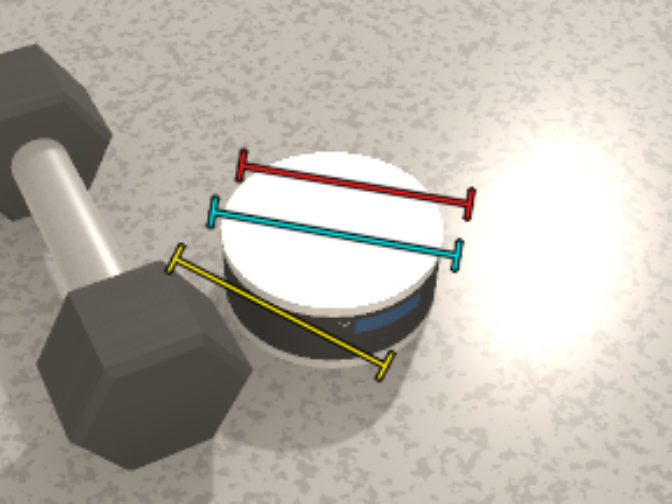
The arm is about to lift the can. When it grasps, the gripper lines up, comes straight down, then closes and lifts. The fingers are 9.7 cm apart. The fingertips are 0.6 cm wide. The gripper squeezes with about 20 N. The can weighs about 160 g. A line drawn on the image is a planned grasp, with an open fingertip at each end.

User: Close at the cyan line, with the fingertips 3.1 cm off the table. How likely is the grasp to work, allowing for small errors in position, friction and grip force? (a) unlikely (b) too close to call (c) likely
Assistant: c
